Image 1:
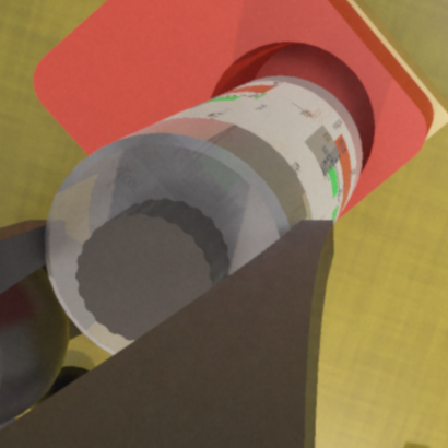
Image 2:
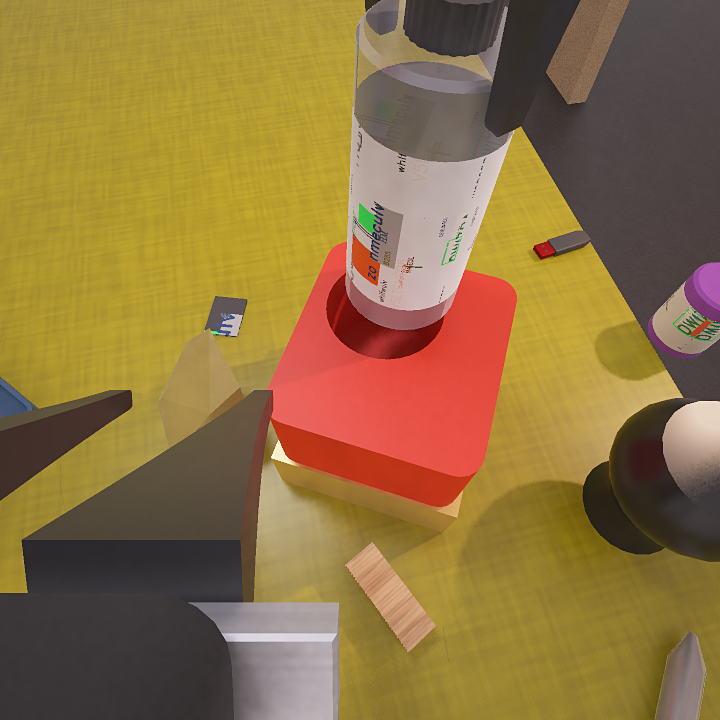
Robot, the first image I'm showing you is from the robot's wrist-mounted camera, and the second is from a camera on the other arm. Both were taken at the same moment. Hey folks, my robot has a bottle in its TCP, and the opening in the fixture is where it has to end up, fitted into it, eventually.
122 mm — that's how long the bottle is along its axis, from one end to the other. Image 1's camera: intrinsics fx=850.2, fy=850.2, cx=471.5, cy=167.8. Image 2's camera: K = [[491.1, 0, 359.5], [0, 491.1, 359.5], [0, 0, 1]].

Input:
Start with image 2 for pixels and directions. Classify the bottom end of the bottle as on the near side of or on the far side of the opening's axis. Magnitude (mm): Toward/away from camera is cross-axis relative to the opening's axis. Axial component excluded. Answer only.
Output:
Far side, 5 mm
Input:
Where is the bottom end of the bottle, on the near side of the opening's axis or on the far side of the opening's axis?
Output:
Far side
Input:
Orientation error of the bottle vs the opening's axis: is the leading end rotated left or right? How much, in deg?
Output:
Left, 2°
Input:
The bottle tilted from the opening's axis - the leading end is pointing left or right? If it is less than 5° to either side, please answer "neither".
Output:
neither
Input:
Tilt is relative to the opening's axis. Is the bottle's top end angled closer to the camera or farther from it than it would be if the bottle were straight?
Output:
It's angled farther from the camera.
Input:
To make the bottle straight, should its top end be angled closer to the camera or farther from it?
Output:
It should be angled closer to the camera.
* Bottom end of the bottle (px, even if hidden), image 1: [285, 152]
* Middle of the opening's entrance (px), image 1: [291, 126]
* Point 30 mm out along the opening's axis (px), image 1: [270, 137]
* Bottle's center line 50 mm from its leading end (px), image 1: [245, 188]
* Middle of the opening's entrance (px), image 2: [385, 307]
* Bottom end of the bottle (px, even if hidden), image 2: [399, 286]
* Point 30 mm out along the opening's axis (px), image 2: [388, 267]
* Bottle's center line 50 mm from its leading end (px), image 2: [416, 203]
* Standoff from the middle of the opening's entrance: 11 mm
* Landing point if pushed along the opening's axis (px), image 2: [398, 300]
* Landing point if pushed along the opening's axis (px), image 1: [292, 148]
